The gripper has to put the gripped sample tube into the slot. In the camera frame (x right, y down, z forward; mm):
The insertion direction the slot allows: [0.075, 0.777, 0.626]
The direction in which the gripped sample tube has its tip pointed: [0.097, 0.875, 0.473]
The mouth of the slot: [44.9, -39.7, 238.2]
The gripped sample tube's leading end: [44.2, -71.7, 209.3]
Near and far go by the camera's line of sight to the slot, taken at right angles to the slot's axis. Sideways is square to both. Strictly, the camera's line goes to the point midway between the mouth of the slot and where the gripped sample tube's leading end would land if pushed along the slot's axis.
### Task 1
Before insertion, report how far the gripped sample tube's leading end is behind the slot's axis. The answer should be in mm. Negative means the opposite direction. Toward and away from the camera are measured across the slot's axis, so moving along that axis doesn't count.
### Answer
-1.9
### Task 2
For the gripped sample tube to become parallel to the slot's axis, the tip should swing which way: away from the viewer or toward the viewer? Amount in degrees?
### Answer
Away, 10 degrees
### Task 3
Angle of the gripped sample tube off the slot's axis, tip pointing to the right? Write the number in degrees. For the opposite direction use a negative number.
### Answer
3
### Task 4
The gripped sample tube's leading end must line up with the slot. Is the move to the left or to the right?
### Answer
Left
